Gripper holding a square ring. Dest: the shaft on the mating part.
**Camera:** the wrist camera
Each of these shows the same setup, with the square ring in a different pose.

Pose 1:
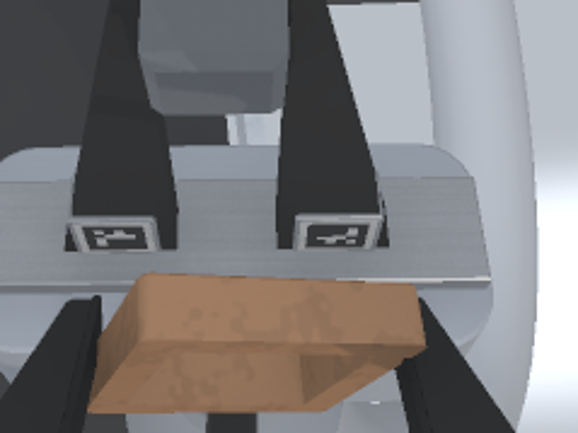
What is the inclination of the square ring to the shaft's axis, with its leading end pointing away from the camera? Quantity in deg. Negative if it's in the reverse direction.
7
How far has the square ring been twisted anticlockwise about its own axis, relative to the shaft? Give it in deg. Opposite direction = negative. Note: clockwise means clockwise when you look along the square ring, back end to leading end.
-18
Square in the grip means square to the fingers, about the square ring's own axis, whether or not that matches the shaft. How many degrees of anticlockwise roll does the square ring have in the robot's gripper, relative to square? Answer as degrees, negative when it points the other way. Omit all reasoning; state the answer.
-18
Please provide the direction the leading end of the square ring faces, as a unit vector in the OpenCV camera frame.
[-0.07, -0.80, 0.59]
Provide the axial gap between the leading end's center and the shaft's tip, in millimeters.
28.2 mm

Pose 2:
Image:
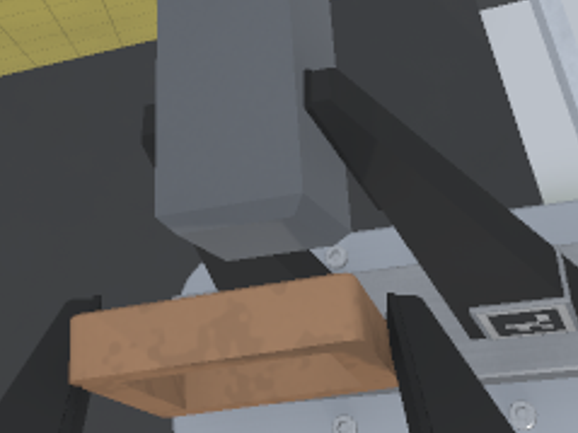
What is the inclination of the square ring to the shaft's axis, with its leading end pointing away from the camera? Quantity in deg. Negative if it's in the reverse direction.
2
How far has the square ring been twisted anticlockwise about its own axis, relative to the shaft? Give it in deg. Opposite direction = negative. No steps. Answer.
-7
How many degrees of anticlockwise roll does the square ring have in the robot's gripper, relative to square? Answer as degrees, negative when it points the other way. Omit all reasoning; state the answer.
15
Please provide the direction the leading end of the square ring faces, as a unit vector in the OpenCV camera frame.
[-0.08, -0.83, 0.55]
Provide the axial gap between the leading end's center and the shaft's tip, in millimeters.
9.7 mm

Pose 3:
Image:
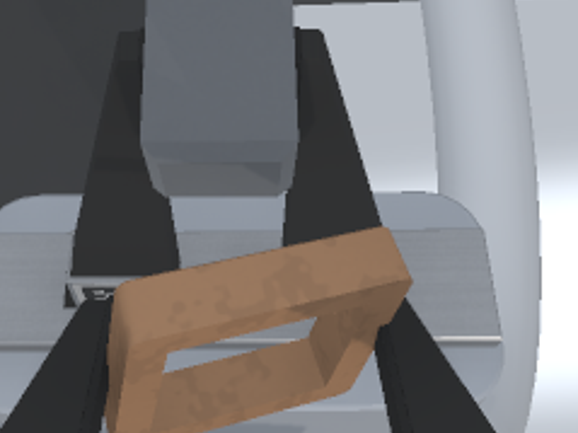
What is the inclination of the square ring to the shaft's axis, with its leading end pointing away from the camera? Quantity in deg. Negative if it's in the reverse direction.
14
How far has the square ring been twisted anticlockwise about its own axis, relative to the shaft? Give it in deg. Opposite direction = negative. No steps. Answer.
-12
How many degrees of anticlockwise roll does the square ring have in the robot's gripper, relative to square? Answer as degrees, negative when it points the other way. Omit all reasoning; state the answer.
-10
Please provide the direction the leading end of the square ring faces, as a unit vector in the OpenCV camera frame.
[-0.30, -0.70, 0.65]
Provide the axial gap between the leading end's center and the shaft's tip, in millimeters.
16.3 mm

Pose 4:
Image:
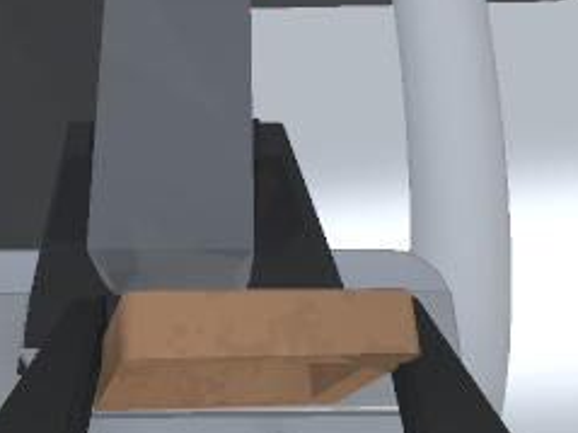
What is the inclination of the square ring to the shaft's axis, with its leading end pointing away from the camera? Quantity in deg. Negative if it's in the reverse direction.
4
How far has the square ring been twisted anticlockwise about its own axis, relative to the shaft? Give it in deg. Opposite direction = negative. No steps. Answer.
-11
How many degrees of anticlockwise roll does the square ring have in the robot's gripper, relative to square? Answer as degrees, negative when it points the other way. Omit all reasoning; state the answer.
-13
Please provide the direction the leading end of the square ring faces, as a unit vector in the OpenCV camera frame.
[-0.06, -0.84, 0.54]
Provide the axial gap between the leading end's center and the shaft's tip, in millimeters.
4.7 mm

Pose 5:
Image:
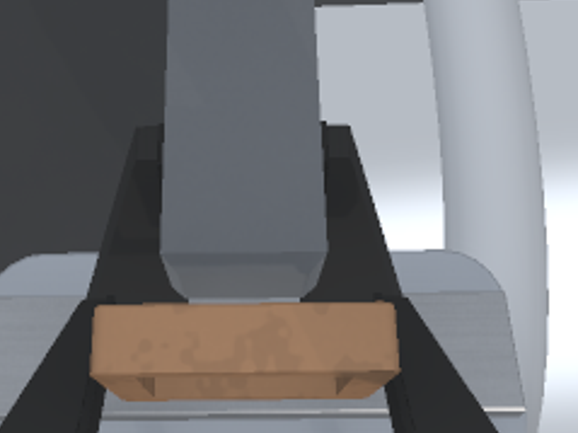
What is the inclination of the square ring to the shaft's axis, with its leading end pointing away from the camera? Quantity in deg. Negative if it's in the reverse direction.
0
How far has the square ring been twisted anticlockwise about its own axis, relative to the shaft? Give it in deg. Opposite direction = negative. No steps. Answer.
0
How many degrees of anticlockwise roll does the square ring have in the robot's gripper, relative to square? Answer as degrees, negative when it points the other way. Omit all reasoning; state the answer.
0
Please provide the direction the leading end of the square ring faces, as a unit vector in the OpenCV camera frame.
[-0.01, -0.87, 0.49]
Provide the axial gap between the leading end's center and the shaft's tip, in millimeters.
4.5 mm
